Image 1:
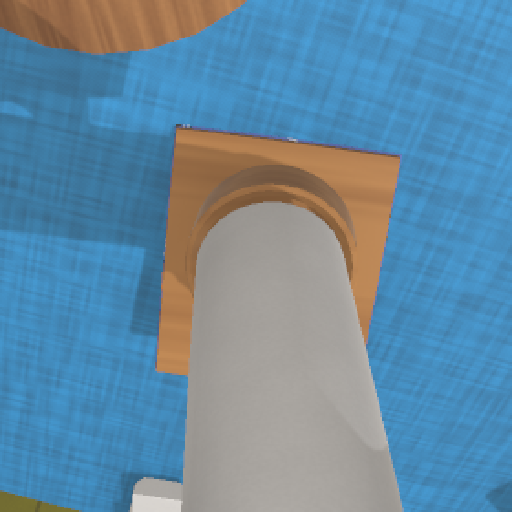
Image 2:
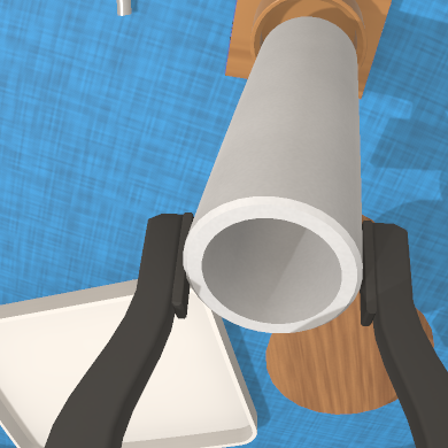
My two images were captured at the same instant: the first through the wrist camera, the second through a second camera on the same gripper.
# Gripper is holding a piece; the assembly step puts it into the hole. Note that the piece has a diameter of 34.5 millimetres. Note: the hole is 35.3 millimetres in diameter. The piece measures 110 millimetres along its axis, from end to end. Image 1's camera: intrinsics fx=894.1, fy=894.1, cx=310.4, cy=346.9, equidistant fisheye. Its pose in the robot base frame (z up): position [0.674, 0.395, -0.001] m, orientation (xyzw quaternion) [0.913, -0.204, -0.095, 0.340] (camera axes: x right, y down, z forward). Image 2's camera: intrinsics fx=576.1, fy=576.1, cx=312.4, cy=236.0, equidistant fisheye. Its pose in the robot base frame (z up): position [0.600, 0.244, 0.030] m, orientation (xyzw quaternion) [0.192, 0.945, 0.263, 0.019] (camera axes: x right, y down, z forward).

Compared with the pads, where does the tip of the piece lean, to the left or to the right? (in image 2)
right
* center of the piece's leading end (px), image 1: (270, 270)
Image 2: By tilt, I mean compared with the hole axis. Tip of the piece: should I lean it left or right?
Left.
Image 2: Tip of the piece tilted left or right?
Right
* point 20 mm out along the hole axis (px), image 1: (267, 302)
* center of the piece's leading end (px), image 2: (307, 63)
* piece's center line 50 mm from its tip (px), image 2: (296, 128)
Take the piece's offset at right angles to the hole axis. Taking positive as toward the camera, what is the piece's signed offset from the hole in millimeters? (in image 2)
-3 mm
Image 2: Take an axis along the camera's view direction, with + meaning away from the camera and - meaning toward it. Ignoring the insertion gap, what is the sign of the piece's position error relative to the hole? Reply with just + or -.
+
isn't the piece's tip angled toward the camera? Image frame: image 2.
no
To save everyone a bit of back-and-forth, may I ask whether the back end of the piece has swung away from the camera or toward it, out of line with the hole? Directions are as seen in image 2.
Toward
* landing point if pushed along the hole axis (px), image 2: (307, 53)
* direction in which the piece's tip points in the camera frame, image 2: [0.06, -0.62, 0.79]
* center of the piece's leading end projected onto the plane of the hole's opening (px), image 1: (271, 257)
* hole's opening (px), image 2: (308, 46)
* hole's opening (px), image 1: (271, 267)
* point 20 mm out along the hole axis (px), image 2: (309, 72)
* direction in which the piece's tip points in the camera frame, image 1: [-0.08, -0.54, 0.84]
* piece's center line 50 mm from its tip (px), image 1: (281, 397)
